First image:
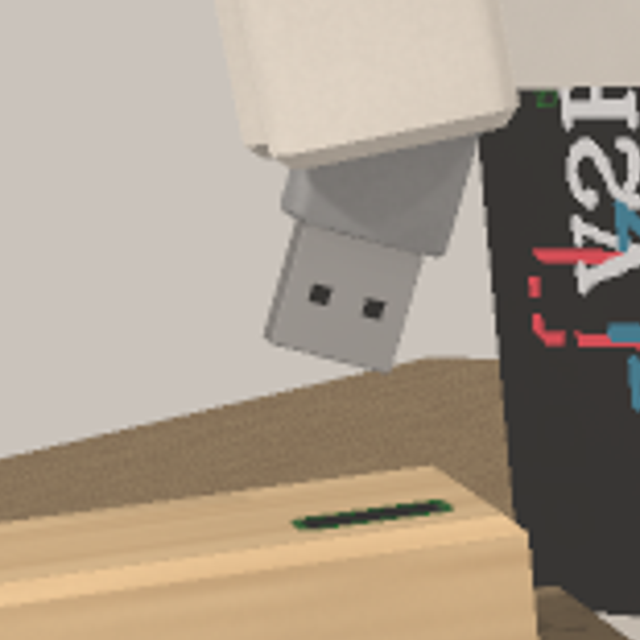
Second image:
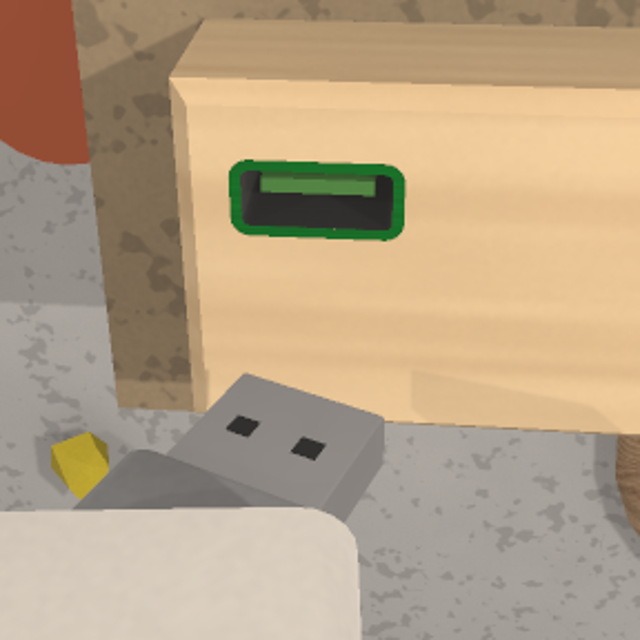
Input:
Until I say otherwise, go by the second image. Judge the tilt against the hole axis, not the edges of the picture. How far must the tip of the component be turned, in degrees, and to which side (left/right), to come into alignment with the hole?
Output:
22 degrees, left

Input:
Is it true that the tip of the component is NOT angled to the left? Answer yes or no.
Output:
yes

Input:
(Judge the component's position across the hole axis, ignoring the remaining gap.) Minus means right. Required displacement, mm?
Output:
2.7 mm

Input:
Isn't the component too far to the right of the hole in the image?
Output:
Yes

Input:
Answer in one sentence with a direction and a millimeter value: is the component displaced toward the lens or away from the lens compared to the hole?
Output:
It is displaced 10.7 mm away from the lens.

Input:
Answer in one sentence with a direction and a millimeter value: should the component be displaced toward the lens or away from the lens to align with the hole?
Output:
It should be displaced 10.7 mm toward the lens.
